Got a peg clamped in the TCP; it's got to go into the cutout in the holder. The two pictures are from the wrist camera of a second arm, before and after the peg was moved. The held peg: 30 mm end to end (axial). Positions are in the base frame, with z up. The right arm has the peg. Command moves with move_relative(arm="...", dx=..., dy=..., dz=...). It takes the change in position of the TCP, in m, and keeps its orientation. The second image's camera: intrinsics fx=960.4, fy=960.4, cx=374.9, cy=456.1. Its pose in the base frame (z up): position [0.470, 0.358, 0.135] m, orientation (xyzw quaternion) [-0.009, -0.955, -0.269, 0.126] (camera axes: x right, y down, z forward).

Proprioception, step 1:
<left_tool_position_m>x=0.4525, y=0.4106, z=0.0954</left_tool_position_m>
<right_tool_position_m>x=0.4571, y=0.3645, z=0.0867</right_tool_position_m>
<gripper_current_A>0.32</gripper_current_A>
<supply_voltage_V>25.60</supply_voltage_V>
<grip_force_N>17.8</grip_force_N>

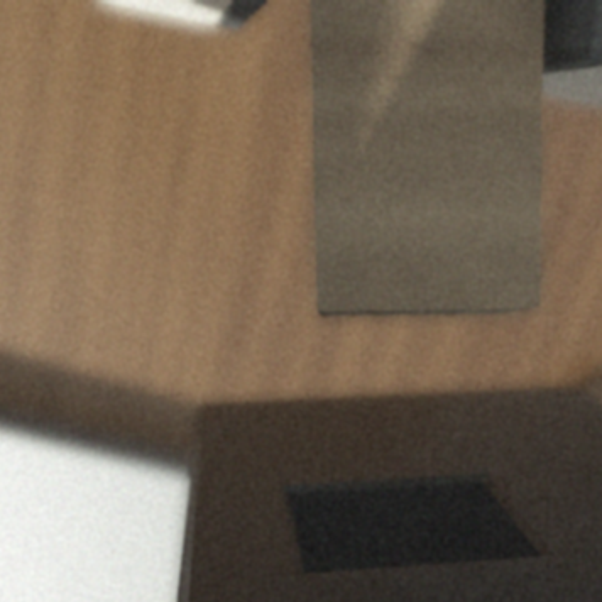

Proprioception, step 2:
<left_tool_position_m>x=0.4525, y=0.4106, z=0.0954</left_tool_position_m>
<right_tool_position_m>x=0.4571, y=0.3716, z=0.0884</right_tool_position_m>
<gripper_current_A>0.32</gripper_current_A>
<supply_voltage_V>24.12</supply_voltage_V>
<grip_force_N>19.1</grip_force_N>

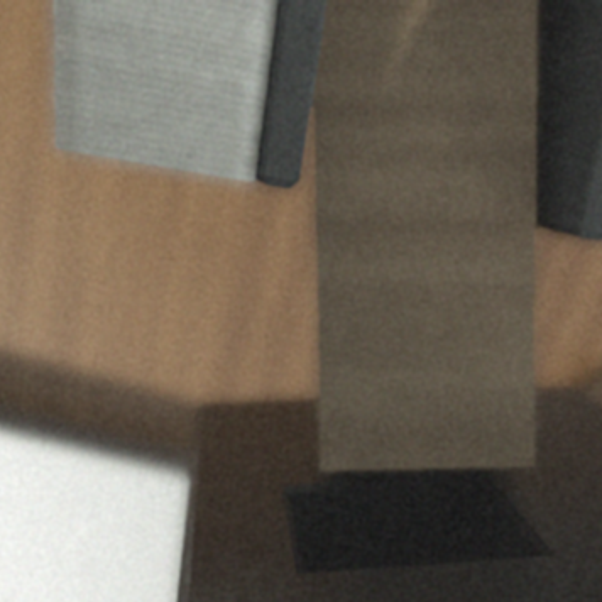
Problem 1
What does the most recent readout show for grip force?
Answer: 19.1 N
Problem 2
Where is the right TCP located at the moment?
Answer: x=0.4571, y=0.3716, z=0.0884
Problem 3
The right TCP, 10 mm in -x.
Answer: move_relative(arm="right", dx=-0.0100, dy=0.0000, dz=0.0000)
